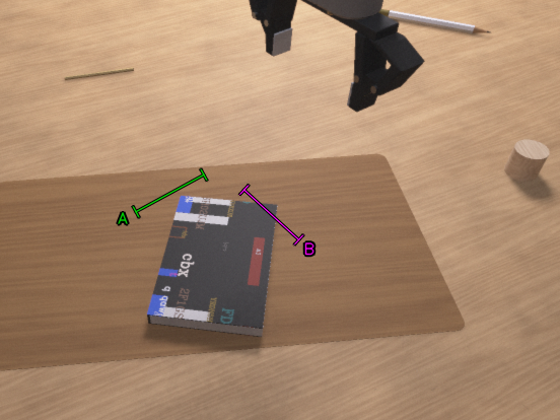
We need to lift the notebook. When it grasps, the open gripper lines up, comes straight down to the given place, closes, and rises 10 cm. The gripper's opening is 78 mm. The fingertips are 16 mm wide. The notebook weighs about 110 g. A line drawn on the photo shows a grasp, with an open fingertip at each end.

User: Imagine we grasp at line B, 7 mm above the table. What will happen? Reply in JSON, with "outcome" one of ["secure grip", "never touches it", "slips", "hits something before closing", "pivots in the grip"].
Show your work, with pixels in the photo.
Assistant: Open fingertips: (244, 189) and (298, 239)
Way in: clear.
The fingers overlap it by 5 mm from their tips.
They meet a corner or a slope.
That's too steep for friction to hold.
Answer: {"outcome": "slips"}
